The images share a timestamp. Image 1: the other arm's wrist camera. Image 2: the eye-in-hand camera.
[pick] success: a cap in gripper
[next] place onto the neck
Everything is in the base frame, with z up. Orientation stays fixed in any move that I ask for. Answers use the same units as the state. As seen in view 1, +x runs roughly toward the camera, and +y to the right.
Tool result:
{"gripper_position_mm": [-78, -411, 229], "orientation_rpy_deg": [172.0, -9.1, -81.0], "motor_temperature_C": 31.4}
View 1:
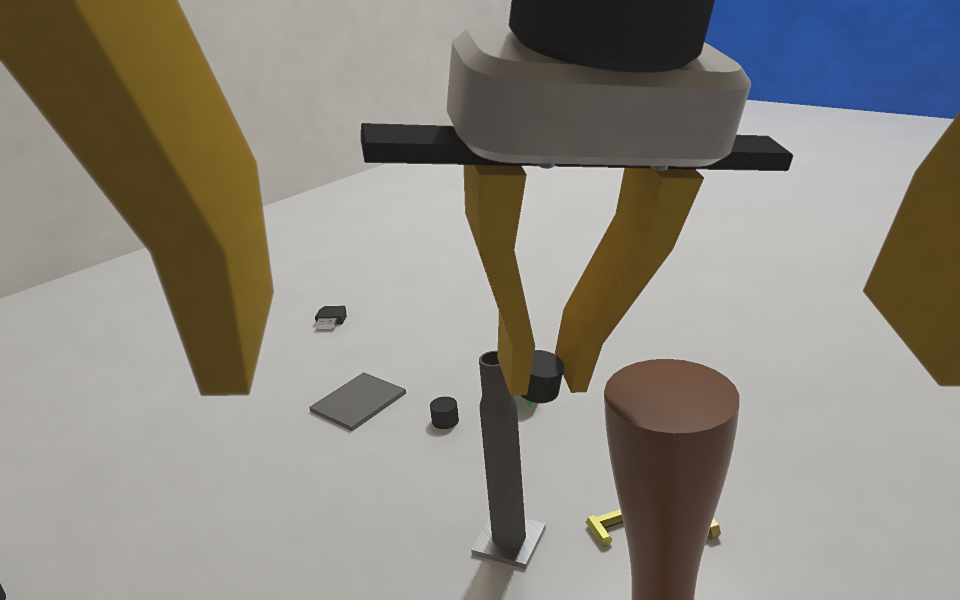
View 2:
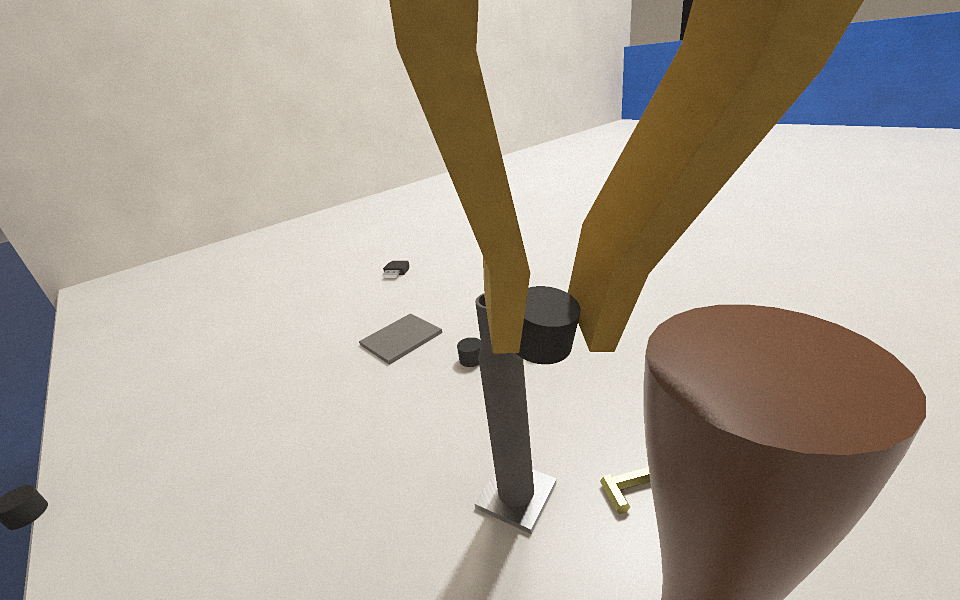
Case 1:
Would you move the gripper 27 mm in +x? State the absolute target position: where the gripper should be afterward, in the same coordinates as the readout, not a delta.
[-51, -411, 229]
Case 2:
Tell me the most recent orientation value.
[172.0, -9.1, -81.0]
